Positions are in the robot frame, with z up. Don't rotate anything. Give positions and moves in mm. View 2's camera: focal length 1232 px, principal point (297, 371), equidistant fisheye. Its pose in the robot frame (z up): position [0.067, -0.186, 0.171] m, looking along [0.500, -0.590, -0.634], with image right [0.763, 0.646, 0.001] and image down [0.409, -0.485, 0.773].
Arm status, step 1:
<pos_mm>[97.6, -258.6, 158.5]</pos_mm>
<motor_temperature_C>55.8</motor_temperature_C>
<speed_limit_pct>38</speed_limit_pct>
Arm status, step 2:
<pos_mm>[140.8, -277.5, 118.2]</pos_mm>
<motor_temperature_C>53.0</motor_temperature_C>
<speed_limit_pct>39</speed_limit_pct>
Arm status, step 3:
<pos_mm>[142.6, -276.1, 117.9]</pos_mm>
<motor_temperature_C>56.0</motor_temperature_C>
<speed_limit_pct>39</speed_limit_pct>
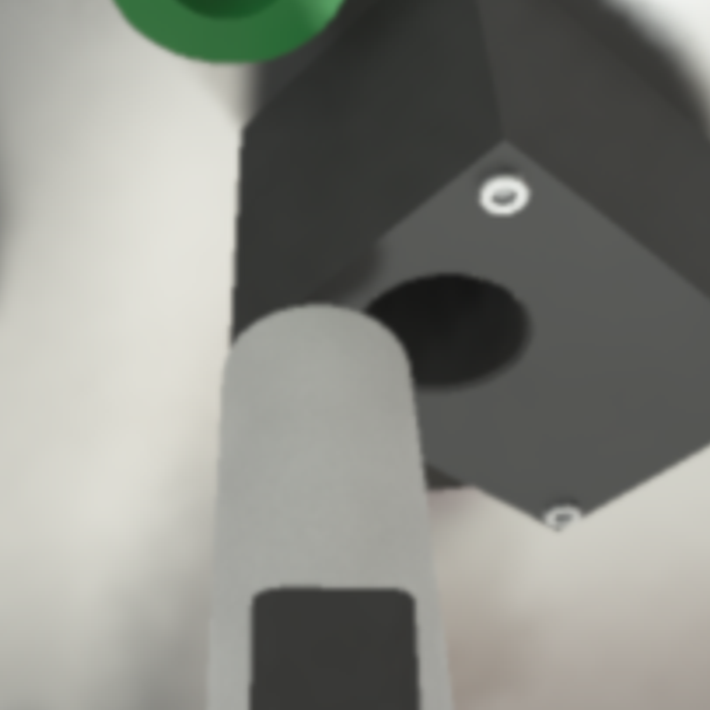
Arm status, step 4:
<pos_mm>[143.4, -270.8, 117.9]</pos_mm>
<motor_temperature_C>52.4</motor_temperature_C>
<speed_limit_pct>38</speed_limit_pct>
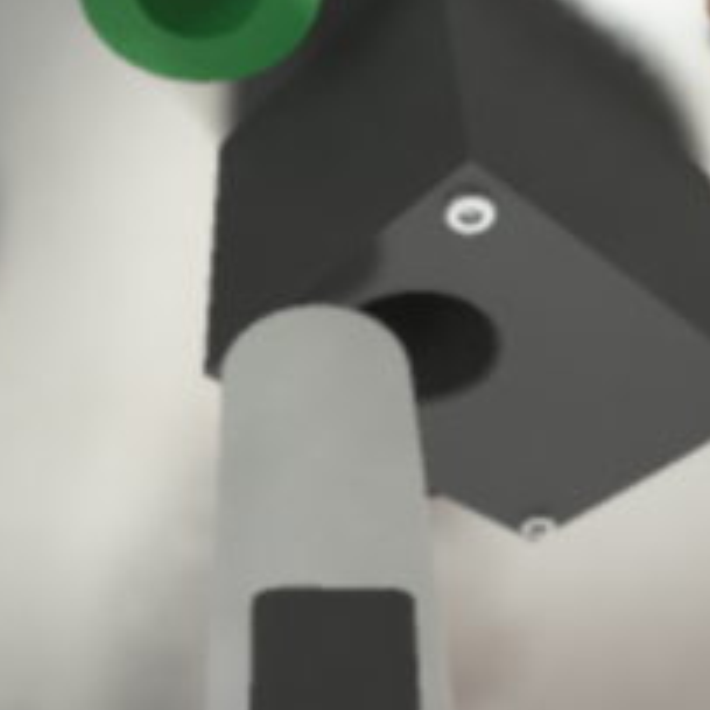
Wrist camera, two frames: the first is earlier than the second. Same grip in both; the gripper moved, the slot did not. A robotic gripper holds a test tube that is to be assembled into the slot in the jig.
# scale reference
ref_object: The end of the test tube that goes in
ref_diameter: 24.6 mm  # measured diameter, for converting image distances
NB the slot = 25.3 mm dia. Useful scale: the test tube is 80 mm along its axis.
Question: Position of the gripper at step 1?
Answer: [97.6, -258.6, 158.5]
